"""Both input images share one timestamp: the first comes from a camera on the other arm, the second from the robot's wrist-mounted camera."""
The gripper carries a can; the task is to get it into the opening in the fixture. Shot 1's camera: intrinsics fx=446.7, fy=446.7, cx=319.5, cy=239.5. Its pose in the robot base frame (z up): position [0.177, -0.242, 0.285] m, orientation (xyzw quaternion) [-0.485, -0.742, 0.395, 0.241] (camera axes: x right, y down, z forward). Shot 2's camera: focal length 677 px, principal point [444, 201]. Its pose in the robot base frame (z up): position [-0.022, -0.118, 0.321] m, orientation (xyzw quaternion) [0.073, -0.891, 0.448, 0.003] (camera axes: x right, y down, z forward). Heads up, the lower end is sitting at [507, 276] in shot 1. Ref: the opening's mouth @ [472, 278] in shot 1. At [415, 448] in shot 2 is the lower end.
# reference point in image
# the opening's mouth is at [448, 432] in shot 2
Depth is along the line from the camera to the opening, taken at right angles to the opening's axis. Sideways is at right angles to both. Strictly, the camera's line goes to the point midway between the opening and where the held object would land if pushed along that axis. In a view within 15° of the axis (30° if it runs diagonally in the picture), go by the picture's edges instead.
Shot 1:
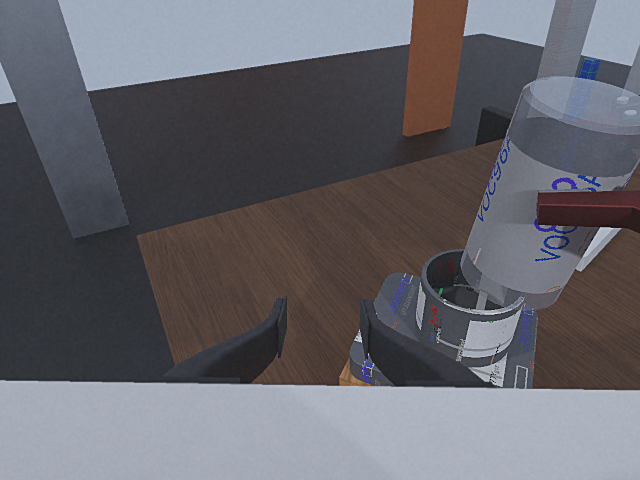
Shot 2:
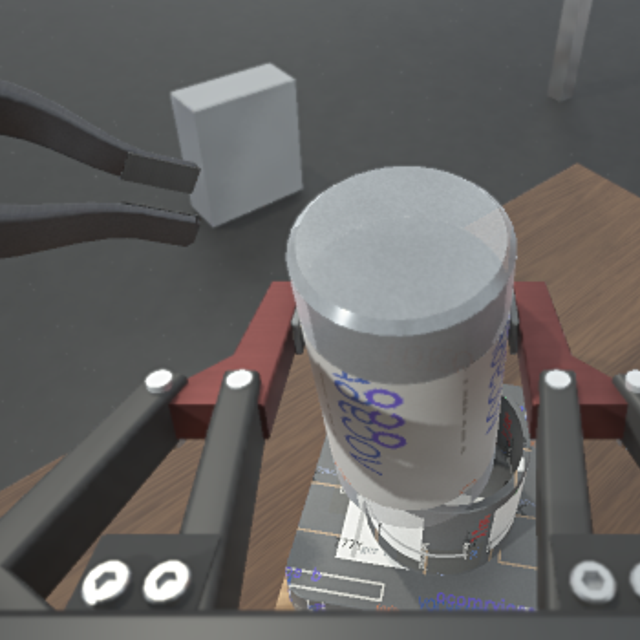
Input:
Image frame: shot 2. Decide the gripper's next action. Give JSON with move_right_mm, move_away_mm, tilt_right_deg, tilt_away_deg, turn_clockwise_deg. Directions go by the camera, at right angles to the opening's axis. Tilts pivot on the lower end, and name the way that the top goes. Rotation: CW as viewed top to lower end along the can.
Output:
{"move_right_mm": 9.6, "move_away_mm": 15.2, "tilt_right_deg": 4, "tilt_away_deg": 7, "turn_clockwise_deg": 0}
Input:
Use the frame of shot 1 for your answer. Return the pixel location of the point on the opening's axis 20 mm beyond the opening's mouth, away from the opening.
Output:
[479, 247]
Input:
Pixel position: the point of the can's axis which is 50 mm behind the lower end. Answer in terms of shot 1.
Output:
[547, 191]
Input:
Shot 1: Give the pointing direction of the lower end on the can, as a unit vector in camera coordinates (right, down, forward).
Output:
[-0.06, 0.76, 0.65]
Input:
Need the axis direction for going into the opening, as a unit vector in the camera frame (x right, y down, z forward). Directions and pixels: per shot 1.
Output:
[0.03, 0.82, 0.57]
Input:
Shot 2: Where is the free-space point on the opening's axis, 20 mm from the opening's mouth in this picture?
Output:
[453, 393]
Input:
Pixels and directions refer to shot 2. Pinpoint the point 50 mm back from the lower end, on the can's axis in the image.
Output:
[408, 349]
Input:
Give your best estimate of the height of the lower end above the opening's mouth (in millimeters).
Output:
12.7 mm
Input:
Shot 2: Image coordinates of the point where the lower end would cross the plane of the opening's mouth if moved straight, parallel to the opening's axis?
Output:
[413, 473]
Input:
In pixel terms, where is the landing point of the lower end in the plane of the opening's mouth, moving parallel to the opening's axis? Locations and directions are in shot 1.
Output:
[502, 296]
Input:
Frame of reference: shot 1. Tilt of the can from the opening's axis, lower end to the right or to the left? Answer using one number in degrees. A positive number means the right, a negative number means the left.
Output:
-7
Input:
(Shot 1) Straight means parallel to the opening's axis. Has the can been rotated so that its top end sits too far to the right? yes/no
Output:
yes
